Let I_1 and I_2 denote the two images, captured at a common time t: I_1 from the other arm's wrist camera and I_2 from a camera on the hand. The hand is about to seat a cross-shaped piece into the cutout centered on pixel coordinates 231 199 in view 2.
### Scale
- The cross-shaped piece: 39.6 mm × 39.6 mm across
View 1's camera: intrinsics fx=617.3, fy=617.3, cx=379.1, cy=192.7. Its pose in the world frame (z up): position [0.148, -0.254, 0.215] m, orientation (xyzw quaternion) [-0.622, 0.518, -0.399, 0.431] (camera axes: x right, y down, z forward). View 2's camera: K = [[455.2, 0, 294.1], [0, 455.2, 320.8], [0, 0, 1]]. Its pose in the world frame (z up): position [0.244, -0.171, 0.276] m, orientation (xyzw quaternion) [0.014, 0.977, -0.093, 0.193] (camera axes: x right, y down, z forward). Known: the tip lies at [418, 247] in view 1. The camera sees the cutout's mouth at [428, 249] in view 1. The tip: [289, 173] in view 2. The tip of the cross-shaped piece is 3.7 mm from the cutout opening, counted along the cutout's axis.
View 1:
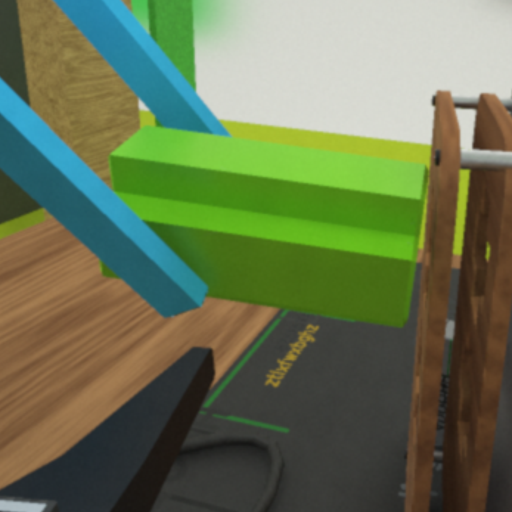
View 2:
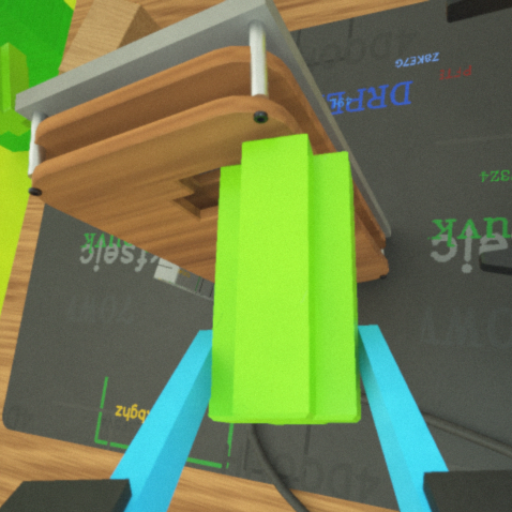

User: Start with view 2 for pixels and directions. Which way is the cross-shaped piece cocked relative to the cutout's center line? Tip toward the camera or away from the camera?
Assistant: Away
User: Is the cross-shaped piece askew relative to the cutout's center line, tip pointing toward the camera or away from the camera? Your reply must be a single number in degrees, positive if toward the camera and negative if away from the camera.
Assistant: -2.4
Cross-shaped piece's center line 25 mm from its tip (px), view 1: [324, 233]
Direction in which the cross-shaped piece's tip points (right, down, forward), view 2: [0.00, -0.97, 0.26]
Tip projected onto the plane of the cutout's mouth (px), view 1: [432, 248]
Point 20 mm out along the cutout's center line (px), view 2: [232, 250]
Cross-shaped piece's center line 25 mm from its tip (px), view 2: [288, 245]
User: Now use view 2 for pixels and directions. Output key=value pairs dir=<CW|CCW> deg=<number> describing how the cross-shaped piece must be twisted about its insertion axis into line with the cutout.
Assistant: dir=CCW deg=11.0
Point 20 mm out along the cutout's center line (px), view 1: [364, 244]
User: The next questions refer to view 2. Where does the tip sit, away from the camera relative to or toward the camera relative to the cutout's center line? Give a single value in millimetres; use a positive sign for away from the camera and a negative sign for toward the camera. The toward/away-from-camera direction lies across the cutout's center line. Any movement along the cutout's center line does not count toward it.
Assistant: -23.6
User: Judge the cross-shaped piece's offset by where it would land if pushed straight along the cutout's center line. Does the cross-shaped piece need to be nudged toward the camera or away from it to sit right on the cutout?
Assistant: Away from it
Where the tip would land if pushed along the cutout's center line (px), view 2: [288, 163]
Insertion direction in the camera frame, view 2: [-0.06, -0.97, 0.21]
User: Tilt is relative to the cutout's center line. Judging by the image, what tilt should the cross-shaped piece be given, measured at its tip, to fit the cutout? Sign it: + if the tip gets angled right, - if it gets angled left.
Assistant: -3.6°
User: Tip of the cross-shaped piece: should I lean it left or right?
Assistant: Left.
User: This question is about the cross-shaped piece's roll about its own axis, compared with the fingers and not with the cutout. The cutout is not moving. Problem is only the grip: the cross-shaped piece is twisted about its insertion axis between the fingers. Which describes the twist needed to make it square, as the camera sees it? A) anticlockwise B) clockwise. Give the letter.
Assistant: B
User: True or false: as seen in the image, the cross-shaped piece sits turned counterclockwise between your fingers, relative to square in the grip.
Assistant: True
